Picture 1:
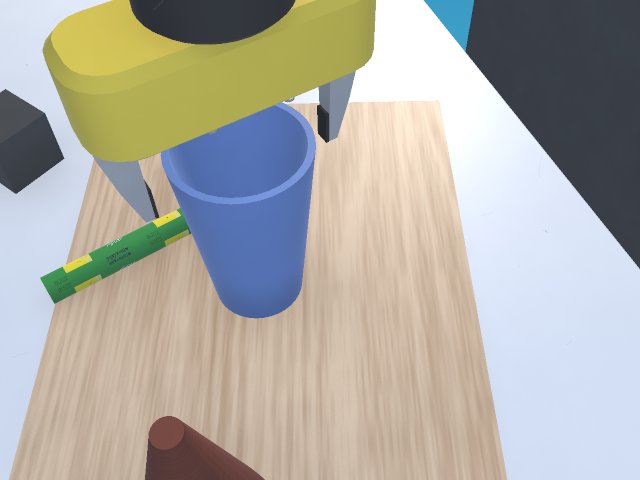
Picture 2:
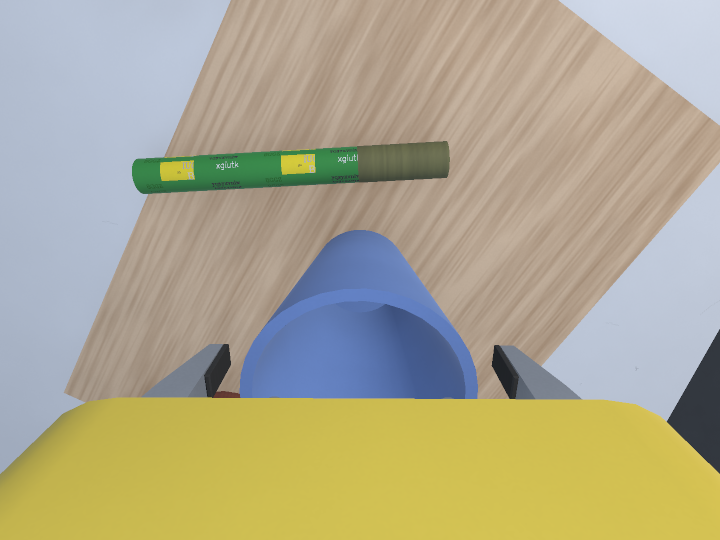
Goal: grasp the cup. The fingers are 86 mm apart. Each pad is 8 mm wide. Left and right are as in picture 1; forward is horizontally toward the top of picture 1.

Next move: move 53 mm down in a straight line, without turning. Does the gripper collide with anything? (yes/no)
yes
